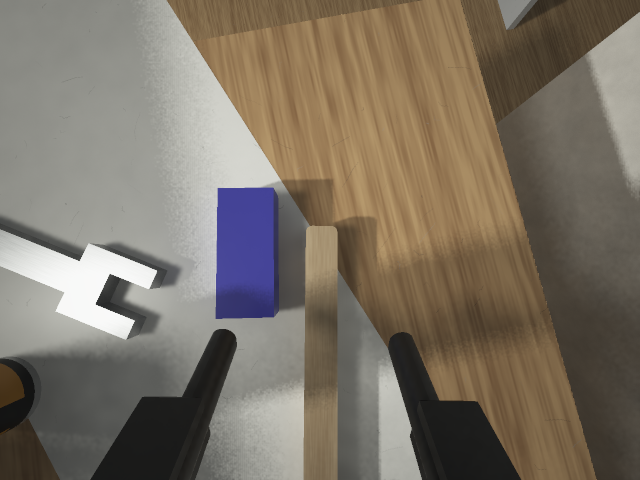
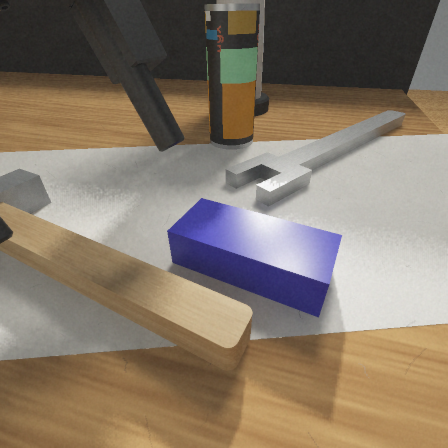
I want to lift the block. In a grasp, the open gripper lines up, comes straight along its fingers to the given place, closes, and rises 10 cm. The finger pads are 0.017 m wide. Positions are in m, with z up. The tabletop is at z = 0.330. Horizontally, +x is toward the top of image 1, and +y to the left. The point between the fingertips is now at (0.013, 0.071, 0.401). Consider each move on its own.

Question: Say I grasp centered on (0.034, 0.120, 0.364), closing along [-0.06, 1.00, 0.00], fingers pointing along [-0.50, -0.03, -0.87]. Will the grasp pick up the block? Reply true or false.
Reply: false

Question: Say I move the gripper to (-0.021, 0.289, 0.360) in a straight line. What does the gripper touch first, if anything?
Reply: The can

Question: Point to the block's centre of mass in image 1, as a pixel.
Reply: (249, 252)
